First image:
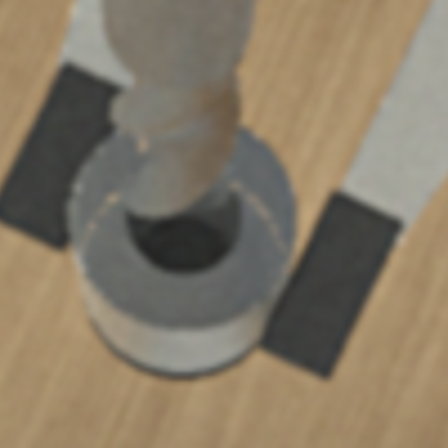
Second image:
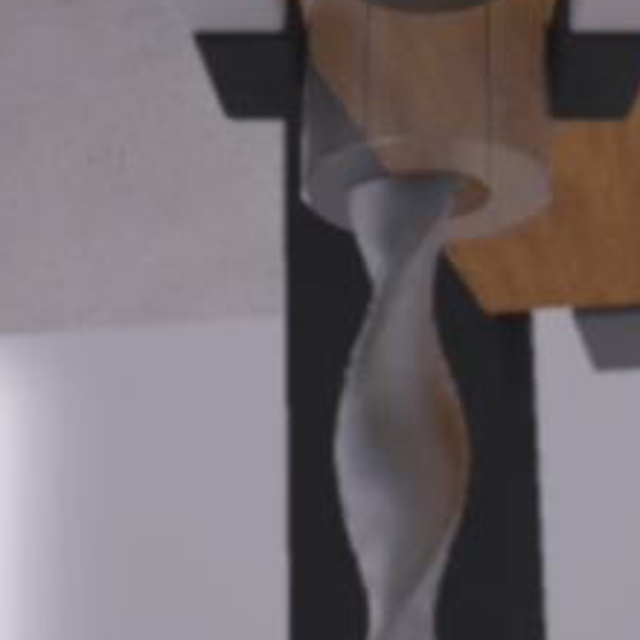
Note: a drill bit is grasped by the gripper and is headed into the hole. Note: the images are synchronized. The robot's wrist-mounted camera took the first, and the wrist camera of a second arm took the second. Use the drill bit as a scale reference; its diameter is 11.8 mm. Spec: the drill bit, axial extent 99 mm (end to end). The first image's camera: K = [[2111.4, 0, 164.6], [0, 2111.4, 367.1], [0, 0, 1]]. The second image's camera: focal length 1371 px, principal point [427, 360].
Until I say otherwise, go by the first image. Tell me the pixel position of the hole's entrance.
[184, 218]
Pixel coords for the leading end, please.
[174, 190]
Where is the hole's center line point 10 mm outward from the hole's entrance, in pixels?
[185, 195]
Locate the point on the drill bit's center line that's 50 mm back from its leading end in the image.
[177, 39]
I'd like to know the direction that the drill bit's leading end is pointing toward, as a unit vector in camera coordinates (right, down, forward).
[0.00, 0.16, 0.99]
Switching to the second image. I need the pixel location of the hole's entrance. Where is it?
[427, 195]
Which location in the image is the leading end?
[403, 187]
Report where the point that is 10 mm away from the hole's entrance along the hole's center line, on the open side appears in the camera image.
[427, 294]
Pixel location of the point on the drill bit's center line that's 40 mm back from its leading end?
[402, 619]
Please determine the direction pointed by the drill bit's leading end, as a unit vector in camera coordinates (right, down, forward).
[0.00, -0.95, 0.30]
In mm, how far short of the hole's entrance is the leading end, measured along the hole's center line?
0 mm
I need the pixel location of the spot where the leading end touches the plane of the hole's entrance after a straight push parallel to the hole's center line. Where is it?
[403, 185]
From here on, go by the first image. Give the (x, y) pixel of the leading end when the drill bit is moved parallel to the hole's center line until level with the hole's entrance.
[174, 190]
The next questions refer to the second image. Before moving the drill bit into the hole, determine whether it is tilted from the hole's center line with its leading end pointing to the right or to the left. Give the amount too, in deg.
0 degrees
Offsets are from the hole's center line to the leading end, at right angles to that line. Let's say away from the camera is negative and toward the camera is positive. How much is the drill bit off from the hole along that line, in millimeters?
+2 mm
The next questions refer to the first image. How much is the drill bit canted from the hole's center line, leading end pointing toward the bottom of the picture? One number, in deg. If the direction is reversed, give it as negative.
0
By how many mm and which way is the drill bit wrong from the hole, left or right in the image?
1 mm left
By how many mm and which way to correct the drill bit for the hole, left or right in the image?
1 mm right
